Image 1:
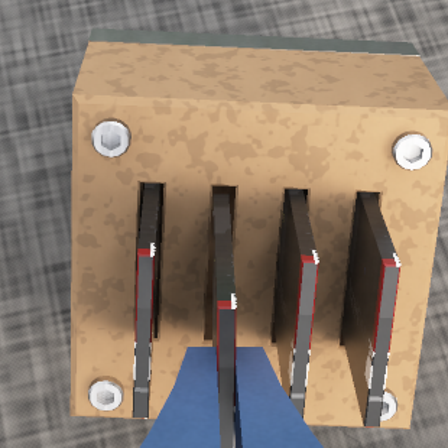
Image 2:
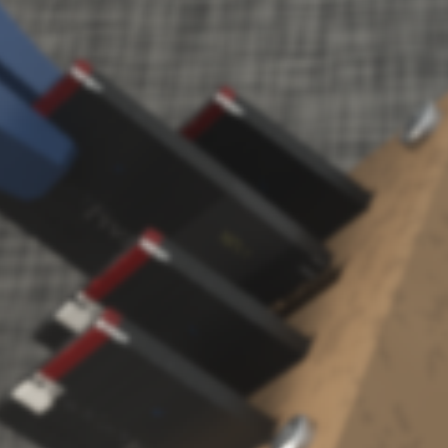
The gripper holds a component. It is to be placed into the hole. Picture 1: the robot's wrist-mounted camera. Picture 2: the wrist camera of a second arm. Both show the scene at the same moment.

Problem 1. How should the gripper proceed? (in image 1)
Swing the component's tail end 2.8 degrees further from the camera, pivoting on its leading end. Roll it 2.6 degrees clockwise, as seen from its tail end. Then push it straight in.

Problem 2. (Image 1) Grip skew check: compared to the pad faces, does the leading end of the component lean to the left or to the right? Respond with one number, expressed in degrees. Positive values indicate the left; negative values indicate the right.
-0.3

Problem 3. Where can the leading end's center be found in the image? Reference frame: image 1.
(220, 272)

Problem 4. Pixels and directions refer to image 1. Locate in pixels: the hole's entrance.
(219, 266)

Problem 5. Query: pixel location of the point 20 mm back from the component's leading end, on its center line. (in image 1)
(223, 346)

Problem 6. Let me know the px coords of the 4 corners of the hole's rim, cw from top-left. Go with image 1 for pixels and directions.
(212, 186), (236, 187), (225, 342), (203, 341)

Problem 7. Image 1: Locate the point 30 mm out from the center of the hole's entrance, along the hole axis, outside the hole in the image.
(225, 394)

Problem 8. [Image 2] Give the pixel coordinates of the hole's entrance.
(277, 316)

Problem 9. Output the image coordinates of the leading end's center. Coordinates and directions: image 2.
(264, 308)

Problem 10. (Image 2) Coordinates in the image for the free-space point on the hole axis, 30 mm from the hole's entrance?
(37, 150)

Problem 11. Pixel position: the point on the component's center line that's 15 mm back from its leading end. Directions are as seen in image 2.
(151, 223)

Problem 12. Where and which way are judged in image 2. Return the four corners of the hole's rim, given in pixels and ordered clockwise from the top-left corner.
(223, 347), (348, 257), (338, 281), (212, 370)

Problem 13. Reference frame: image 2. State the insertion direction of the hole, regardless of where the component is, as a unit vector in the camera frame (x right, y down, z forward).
[0.76, 0.57, 0.33]

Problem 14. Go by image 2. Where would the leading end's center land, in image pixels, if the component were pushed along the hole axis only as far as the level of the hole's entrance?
(277, 316)

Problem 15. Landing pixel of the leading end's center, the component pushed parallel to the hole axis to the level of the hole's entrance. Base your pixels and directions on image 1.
(220, 266)
